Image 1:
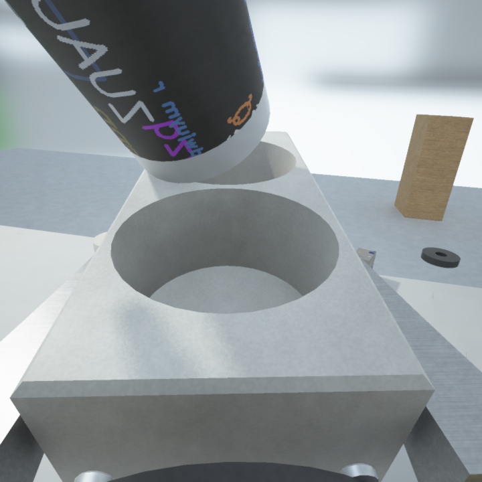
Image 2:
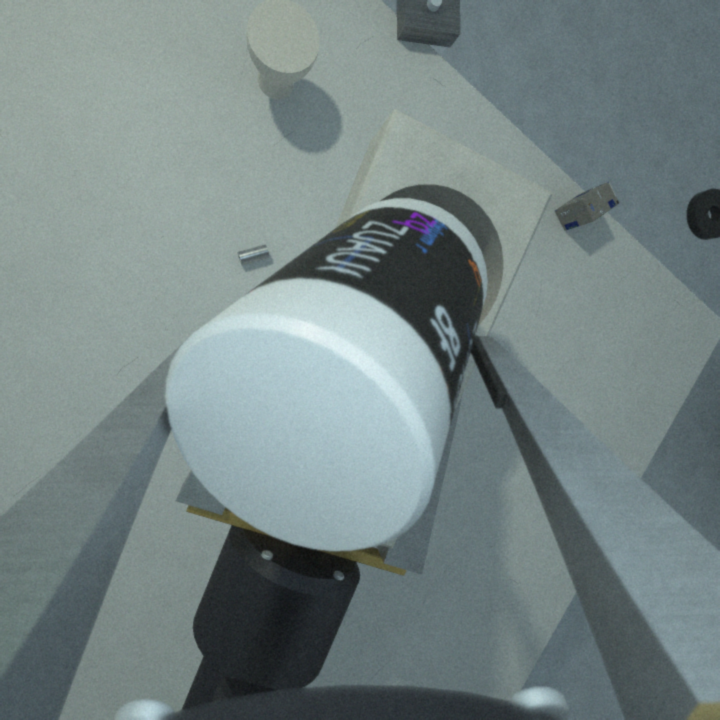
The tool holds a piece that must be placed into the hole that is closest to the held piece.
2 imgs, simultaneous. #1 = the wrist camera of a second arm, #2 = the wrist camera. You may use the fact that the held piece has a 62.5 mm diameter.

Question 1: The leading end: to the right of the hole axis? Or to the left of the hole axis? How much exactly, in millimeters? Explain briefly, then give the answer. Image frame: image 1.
Leading end at (201, 127), hole at (227, 157)
Gap along the axis ≈ 16.6 mm
Pushed straight in, it lands at (203, 163)
Its miss has a component of 23.9 px left
Scale that way ≈ 2.07 px/mm
Offset = 23.9 / 2.07 = 11.5 mm
Answer: 11.5 mm left
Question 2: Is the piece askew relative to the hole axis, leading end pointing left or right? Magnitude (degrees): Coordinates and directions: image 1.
18° right
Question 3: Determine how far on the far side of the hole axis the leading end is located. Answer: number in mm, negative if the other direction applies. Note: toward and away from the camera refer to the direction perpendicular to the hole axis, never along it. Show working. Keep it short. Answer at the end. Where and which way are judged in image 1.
Image 1: leading end at (201, 127), hole at (227, 157)
Image 2: leading end at (405, 280), hole at (427, 269)
Let g be the gap along the axis, d the offset away from image 1's camera, and s the offset to the right in image 1
s ≈ -11.6 mm
In image 1 it looks 12.7 mm out along the axis: 0.95 g + 0.32 d + 0.01 s = 12.7
In image 2 it looks 4.3 mm across the axis (down is positive): -0.93 d + 0.36 s = 4.3
Solving: g = 16.6 mm, d = -9.1 mm
Answer: -9.1
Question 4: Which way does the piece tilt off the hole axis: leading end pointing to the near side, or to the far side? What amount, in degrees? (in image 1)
30° to the far side
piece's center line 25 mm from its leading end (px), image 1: (177, 79)
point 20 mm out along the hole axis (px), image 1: (227, 115)
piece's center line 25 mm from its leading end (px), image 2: (387, 305)
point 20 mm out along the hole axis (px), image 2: (443, 269)
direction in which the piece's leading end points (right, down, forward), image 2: [0.32, -0.48, 0.82]
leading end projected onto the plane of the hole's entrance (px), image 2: (395, 279)
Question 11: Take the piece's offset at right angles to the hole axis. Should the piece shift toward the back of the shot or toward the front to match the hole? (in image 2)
Toward the back
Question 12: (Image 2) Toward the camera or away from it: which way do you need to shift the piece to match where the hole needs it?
Away
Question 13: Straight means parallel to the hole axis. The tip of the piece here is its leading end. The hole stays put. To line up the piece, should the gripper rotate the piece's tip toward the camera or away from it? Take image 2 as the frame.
Rotate the tip 28° toward the camera.
